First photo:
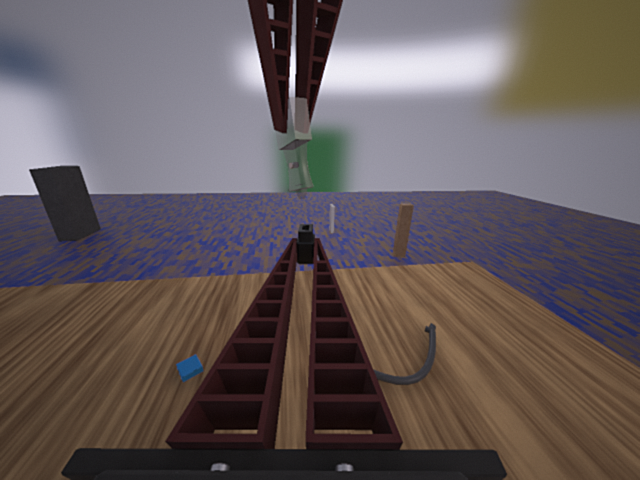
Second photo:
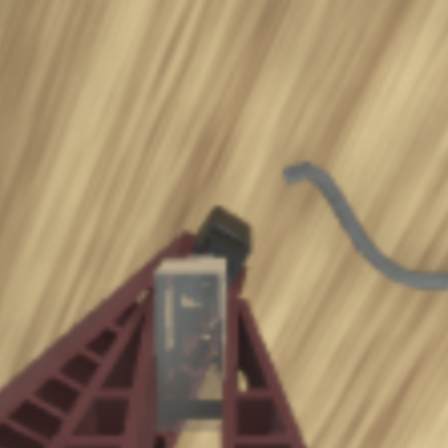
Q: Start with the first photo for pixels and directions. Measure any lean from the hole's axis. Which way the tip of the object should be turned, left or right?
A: It should be turned to the left.
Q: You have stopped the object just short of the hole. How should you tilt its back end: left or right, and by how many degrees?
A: Right, 7°
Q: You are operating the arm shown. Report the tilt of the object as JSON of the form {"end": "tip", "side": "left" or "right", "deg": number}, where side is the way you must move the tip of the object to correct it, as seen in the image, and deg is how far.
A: {"end": "tip", "side": "left", "deg": 7}
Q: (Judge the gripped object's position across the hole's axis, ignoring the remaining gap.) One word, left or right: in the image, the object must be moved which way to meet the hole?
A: right
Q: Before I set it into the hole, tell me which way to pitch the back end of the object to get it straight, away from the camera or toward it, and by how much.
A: Toward the camera by 13°
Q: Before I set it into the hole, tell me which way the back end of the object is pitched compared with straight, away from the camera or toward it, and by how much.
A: Away from the camera by 13°
